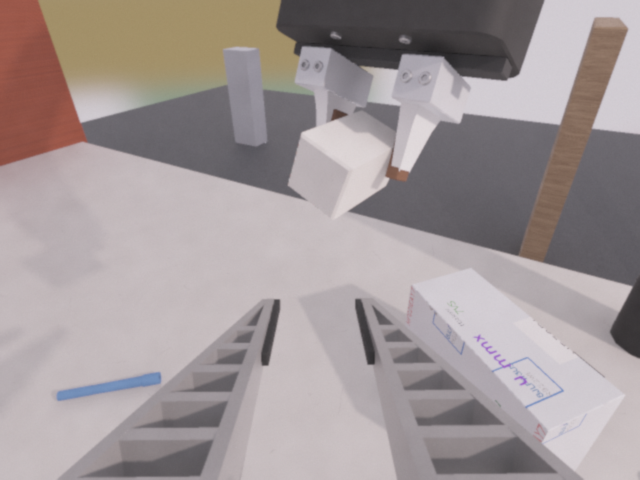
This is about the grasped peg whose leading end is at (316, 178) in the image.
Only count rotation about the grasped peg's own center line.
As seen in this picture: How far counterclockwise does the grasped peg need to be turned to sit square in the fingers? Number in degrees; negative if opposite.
20
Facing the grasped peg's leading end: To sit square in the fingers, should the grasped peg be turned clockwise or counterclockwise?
Counterclockwise
